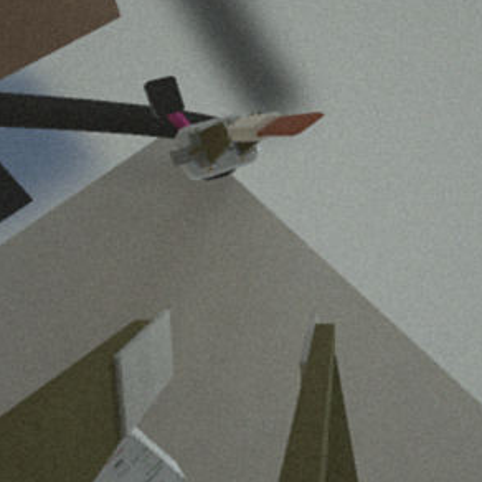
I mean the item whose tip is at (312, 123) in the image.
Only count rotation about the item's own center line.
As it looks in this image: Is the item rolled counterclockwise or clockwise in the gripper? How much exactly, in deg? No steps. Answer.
counterclockwise, 18 deg
